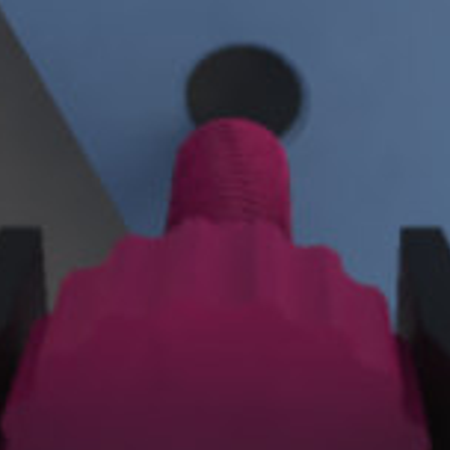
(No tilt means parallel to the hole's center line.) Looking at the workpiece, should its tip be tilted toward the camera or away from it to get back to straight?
toward
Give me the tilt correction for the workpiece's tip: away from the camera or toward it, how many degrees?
Toward the camera, 5°
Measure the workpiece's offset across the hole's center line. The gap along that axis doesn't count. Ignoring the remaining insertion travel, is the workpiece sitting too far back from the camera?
Yes.
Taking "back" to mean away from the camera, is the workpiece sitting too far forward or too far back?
too far back
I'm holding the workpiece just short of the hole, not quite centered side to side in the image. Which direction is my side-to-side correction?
Rightward.
